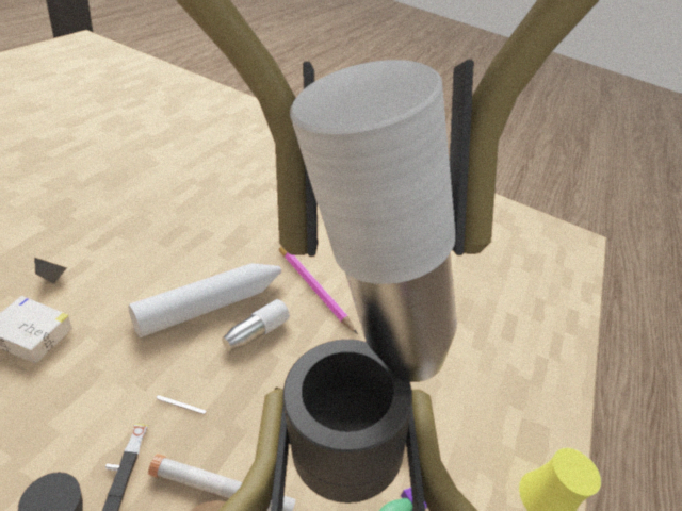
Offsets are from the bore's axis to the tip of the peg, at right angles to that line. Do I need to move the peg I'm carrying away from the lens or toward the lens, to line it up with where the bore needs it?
I need to move it toward the lens.

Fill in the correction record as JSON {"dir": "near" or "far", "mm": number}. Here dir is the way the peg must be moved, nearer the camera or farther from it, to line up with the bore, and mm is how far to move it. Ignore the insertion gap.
{"dir": "near", "mm": 8.6}

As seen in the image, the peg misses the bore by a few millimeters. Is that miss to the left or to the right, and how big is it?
To the right, 13.8 mm

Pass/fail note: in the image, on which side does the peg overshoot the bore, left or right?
Right

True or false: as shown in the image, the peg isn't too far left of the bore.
True

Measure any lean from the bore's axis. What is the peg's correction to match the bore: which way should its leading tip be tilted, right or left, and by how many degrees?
Left, 12 degrees

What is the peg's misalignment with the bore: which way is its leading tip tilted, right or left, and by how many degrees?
Right, 12 degrees
